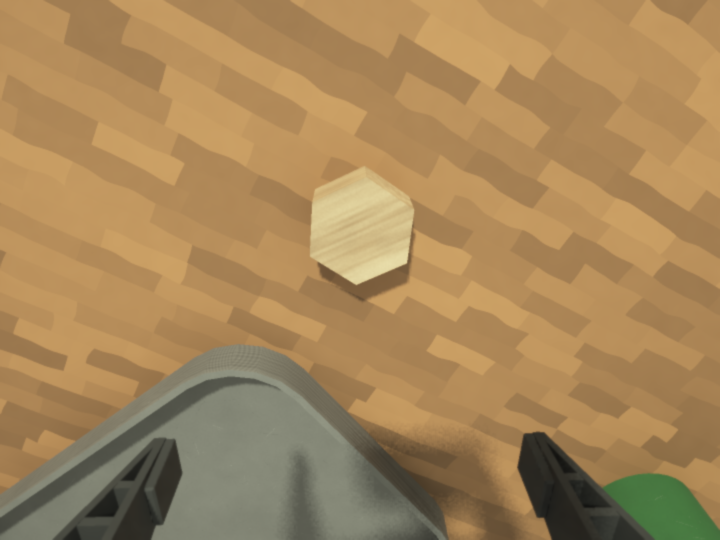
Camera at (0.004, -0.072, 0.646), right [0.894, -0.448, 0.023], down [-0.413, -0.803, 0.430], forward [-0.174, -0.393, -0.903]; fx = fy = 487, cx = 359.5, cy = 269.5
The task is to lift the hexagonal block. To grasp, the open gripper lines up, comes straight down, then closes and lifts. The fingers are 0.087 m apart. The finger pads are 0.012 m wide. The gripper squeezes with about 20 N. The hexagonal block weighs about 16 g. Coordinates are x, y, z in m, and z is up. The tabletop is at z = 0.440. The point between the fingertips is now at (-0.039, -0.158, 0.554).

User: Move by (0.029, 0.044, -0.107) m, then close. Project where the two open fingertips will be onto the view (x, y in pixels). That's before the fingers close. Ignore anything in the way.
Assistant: (255, 156) and (468, 156)

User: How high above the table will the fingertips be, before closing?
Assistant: 0.007 m

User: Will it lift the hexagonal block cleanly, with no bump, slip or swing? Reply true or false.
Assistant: false
